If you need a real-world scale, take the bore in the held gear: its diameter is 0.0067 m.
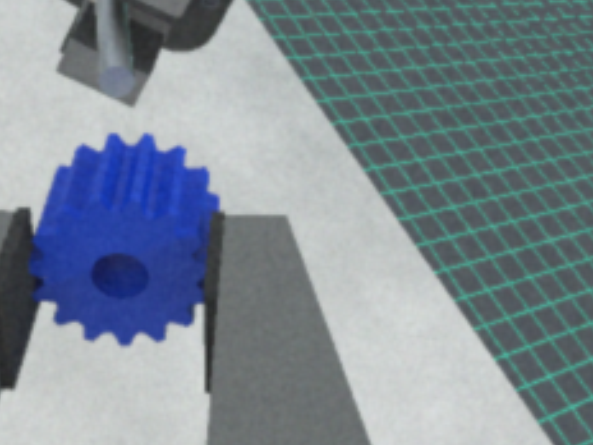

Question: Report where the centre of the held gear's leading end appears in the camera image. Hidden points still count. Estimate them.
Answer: (134, 204)

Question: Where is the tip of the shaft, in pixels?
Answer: (116, 81)

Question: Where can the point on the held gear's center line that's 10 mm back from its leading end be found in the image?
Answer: (124, 254)

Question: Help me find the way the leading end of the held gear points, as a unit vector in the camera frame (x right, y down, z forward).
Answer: [0.00, -0.48, 0.88]

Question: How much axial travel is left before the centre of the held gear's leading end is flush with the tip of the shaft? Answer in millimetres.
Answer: 24.4 mm

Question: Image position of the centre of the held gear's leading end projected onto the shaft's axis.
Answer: (123, 179)

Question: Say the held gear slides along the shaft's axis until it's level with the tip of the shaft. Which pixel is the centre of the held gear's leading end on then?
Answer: (126, 104)

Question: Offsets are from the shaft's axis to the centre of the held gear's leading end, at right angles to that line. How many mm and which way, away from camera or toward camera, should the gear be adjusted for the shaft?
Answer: 4.0 mm toward the camera.

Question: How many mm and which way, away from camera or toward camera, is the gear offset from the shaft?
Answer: 4.0 mm away from the camera.

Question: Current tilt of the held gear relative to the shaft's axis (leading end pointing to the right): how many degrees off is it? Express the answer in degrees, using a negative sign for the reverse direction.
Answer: +10

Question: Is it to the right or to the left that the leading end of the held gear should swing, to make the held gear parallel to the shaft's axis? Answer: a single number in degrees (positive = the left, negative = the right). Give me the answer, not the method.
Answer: +10
